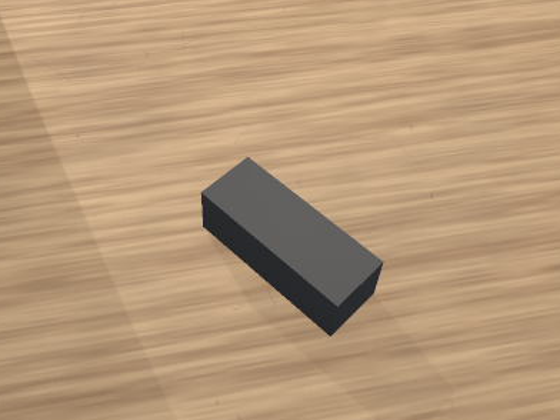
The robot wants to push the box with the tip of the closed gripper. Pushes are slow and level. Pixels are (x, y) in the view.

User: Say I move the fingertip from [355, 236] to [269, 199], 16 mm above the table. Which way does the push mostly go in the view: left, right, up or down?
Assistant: left

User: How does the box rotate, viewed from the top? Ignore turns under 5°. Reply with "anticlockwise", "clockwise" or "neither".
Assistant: anticlockwise
